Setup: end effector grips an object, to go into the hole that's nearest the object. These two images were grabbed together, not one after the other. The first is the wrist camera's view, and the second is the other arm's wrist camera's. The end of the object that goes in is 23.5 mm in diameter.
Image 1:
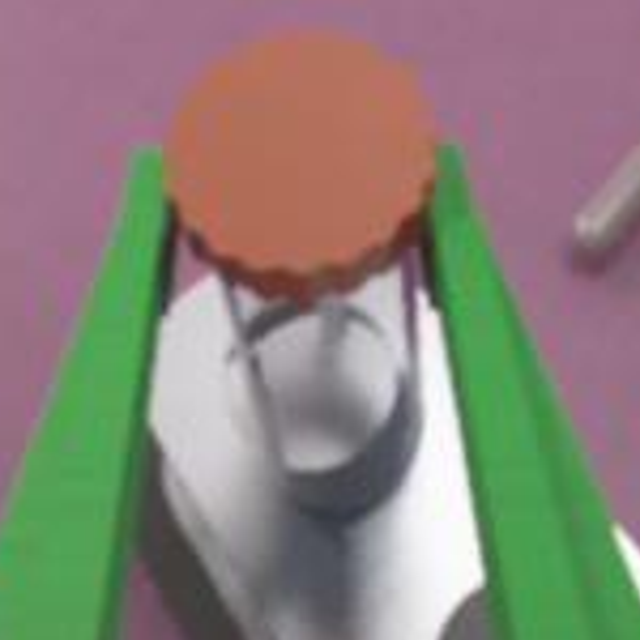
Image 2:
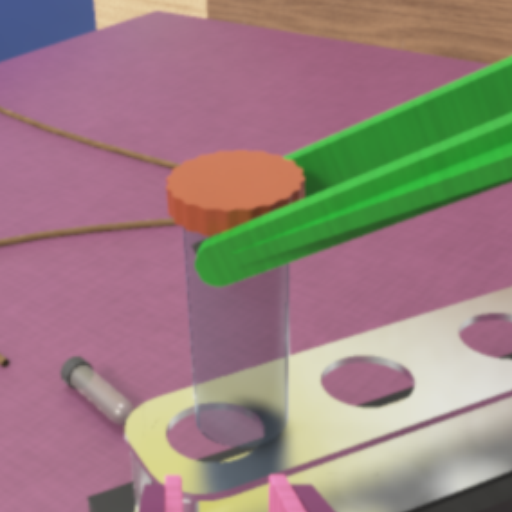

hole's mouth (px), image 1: [308, 374]
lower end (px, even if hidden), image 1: [341, 418]
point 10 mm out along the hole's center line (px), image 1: [305, 340]
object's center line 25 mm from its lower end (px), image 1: [327, 329]
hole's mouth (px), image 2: [214, 431]
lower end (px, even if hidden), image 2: [241, 419]
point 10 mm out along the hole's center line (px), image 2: [213, 398]
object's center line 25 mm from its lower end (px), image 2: [239, 338]
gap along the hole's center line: 1 mm
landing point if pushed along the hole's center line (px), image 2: [241, 421]
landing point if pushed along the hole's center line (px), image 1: [341, 420]
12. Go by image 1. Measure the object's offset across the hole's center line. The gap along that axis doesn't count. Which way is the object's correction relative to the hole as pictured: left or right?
Left
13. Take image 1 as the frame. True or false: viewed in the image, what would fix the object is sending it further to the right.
False
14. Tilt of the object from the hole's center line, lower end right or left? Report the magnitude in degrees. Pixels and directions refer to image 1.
3 degrees right
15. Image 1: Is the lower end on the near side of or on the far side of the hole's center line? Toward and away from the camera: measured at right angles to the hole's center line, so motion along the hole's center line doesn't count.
near side
